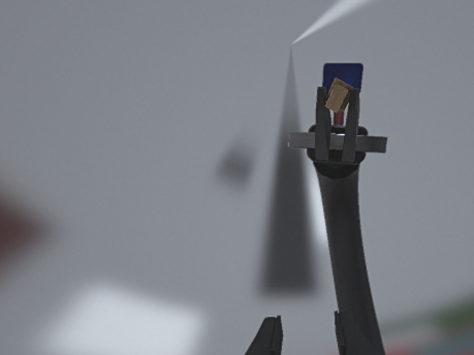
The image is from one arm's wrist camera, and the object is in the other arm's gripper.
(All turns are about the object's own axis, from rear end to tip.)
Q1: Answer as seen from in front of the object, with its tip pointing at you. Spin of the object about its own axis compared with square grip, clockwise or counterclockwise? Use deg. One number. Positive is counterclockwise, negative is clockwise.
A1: -24.0
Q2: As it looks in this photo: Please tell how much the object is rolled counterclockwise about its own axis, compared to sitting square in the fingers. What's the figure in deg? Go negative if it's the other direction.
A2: -24.0
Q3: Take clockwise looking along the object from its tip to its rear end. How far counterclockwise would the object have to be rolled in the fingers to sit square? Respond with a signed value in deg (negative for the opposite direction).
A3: 24.0
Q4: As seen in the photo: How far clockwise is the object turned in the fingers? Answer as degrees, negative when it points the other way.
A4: 24.0
